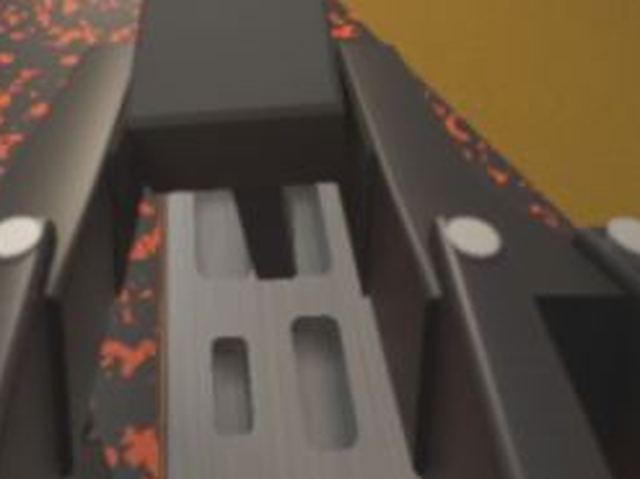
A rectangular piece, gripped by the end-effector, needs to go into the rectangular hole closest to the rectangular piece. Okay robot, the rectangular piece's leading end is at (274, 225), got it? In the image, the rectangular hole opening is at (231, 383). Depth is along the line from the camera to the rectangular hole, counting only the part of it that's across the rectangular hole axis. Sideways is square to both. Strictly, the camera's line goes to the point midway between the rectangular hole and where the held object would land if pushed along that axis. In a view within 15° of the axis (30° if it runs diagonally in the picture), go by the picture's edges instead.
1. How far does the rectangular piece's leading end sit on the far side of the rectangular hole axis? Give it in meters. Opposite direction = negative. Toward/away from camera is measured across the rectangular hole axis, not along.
0.0008
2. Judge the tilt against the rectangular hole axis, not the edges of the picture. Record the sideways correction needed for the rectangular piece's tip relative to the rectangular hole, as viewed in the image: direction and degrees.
Left, 13°
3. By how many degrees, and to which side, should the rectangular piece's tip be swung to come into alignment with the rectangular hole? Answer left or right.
13 degrees, left
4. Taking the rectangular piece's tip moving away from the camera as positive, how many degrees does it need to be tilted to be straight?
-8°
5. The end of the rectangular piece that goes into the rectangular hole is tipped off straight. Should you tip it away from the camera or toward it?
toward
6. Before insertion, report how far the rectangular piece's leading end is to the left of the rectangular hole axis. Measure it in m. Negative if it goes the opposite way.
0.0035
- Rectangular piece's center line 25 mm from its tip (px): (261, 165)
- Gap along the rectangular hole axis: 0.0896 m
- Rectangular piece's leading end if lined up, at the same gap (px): (288, 236)
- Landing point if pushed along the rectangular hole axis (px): (222, 374)
